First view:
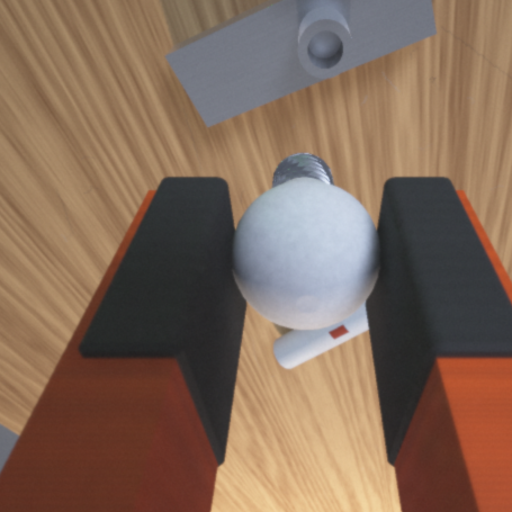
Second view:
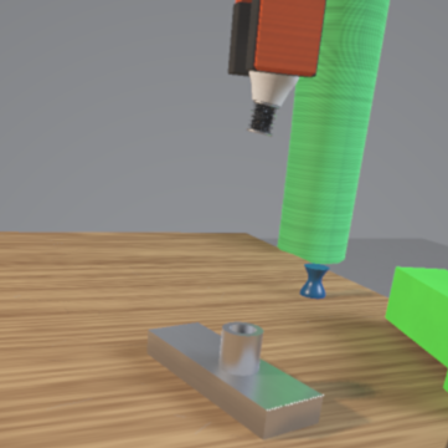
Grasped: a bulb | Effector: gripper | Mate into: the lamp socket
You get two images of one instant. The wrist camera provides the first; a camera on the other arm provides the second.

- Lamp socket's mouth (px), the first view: (325, 50)
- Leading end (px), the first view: (302, 180)
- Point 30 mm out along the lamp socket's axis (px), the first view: (329, 80)
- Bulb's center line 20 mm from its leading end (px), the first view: (305, 235)
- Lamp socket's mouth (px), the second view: (242, 328)
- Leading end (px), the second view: (259, 133)
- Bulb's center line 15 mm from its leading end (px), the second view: (268, 95)
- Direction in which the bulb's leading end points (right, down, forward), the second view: [-0.23, 0.89, 0.39]
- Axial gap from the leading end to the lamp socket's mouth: 85.4 mm
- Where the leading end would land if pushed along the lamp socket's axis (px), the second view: (239, 323)
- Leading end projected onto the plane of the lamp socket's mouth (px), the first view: (304, 49)
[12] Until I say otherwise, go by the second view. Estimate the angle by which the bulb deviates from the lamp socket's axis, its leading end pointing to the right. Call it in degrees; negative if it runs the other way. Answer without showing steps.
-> -8.2
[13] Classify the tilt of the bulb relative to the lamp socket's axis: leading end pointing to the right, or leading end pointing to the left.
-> Left
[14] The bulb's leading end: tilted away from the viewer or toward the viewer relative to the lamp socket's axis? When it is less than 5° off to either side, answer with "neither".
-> neither
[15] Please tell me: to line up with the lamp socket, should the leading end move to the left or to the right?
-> Right
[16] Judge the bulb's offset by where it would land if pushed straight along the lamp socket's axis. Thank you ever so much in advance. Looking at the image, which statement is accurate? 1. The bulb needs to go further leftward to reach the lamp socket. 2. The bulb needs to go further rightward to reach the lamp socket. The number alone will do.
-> 2
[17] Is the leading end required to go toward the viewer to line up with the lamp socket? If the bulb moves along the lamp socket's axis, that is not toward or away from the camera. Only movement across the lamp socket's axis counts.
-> Yes
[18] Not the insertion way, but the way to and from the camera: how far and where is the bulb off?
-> 7.3 mm too far from the camera
